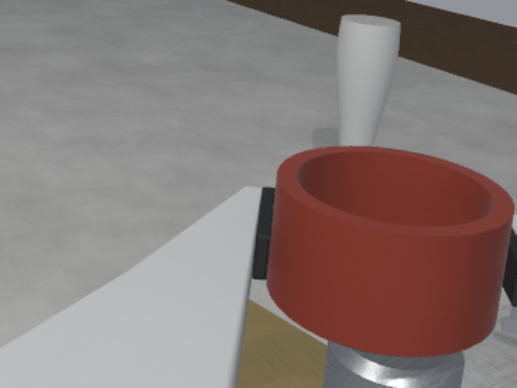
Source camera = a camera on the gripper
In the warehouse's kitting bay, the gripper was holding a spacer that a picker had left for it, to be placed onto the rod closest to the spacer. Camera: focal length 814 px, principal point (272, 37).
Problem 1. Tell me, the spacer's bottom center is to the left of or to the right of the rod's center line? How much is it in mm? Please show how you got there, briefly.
Bottom at (379, 291), rod at (397, 336)
Gap along the axis ≈ 8.2 mm
Pushed straight on, it lands at (374, 334)
Its miss has a component of 23.2 px to the left
Scale that way ≈ 5.85 px/mm
Offset = 23.2 / 5.85 = 4.0 mm
Final answer: 4.0 mm left
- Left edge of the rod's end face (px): (341, 325)
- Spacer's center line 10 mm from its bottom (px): (386, 238)
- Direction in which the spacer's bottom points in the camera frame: [-0.10, 0.98, 0.19]
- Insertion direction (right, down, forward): [-0.09, 0.98, 0.19]
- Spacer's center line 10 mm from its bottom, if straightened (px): (386, 238)
